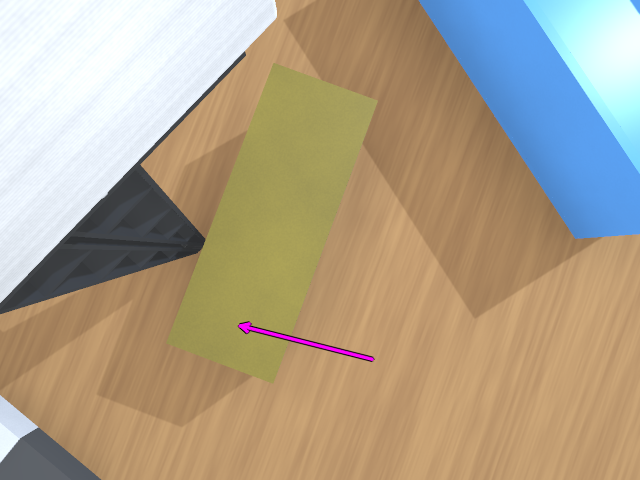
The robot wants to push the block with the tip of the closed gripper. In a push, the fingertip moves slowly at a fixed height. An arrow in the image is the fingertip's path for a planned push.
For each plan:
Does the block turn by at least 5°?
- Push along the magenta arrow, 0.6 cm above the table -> Yes
